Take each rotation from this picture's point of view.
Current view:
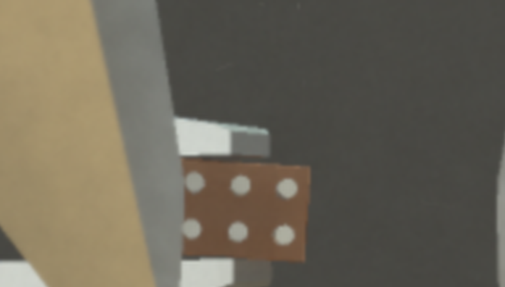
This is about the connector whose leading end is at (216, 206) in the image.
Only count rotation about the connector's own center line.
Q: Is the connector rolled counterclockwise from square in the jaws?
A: no
